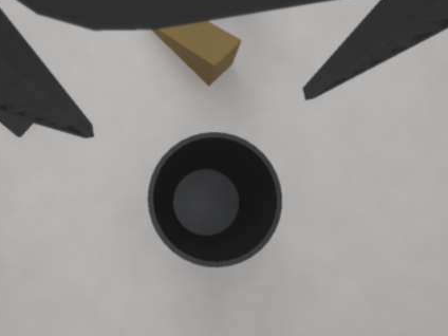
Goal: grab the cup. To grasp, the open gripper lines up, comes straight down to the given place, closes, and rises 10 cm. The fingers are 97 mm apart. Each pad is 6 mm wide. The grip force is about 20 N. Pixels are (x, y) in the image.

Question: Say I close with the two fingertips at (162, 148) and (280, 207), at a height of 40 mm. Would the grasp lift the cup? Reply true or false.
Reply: true
